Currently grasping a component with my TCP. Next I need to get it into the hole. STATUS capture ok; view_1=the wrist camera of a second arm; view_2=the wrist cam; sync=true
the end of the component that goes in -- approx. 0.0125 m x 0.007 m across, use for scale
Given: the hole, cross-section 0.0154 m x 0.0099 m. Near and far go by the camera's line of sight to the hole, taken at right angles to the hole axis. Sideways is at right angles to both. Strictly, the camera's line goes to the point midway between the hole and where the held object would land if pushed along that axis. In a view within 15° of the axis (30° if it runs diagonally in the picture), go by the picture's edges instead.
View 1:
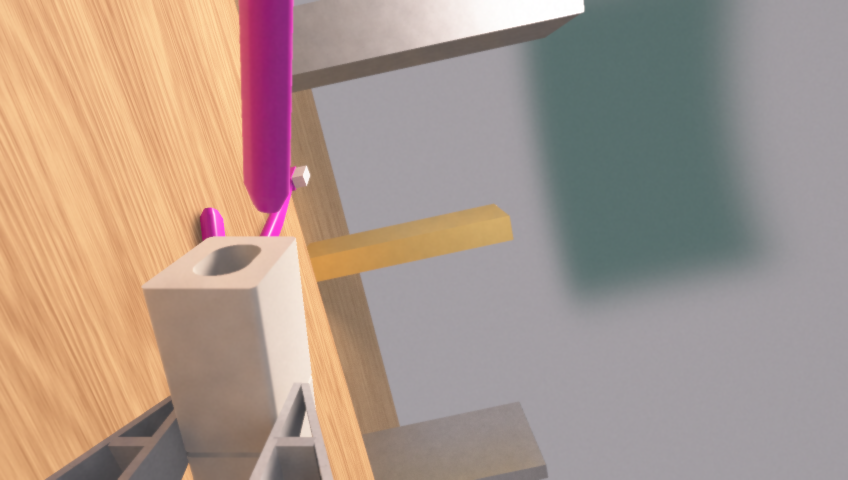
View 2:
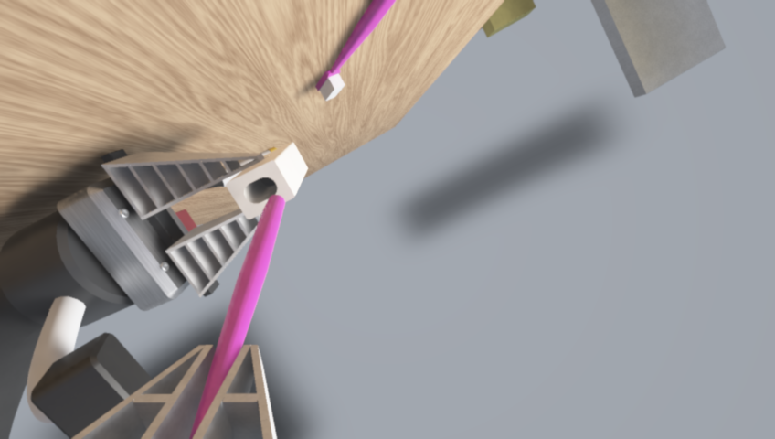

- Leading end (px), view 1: (266, 206)
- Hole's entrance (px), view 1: (229, 258)
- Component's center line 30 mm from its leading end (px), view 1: (265, 40)
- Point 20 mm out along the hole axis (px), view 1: (210, 154)
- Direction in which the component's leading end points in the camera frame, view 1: [-0.14, 0.91, 0.39]
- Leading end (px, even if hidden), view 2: (275, 203)
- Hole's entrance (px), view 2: (260, 190)
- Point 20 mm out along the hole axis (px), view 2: (250, 202)
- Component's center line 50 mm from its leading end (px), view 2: (254, 267)
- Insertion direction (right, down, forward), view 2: [-0.11, -0.31, 0.94]
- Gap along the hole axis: 9.0 mm
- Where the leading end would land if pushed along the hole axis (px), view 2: (278, 198)
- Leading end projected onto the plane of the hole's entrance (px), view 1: (272, 248)

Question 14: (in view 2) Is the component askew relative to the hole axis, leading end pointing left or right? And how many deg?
Left, 1 deg

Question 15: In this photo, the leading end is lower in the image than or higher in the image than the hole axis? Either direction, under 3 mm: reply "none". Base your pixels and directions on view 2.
Lower

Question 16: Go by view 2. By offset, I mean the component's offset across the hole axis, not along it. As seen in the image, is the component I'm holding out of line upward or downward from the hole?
downward

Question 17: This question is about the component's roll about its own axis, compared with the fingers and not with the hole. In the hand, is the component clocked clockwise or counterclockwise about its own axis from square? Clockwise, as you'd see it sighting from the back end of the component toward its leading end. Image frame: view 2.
Clockwise

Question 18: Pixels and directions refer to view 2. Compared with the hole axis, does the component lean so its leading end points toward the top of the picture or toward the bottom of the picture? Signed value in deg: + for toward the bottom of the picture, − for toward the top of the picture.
-9

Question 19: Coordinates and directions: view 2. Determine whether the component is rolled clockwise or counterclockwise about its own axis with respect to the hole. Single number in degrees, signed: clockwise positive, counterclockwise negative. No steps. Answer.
-34

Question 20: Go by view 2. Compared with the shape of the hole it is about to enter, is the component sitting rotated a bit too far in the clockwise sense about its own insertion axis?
No
